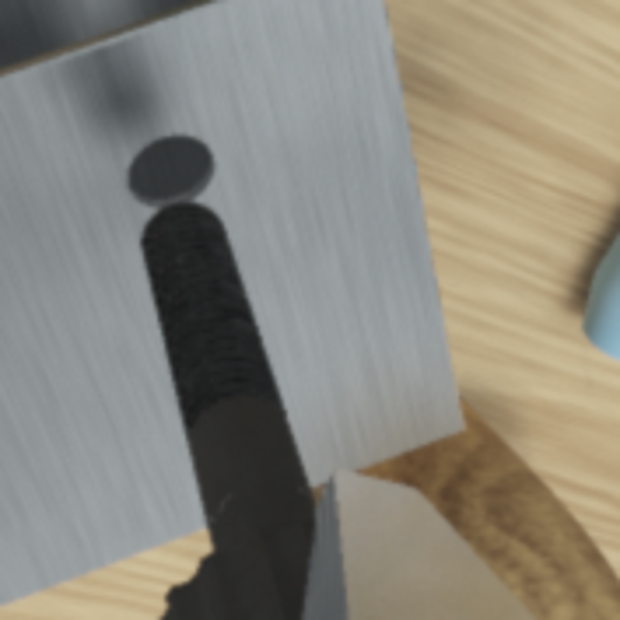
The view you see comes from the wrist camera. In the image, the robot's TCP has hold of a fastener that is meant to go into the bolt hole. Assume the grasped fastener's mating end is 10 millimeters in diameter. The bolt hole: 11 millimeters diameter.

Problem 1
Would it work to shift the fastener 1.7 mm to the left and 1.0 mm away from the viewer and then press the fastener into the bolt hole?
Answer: Not yet. That move goes the wrong way. Swing the fastener's back end 4° to the right and 8° away from the viewer, pivoting on its tip. Shift the fastener 1.7 mm to the right and 1.0 mm away from the viewer. Then guide it straight in.

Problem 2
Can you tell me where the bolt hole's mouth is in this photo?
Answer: (171, 172)

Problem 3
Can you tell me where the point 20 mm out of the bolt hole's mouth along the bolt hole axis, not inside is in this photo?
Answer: (217, 280)

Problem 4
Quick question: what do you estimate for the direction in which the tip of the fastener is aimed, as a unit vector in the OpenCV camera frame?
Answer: [-0.15, -0.42, 0.89]

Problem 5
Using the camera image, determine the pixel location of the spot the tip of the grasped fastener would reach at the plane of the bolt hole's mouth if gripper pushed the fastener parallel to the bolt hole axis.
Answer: (156, 171)

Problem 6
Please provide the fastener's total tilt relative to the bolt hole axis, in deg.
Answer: 9°
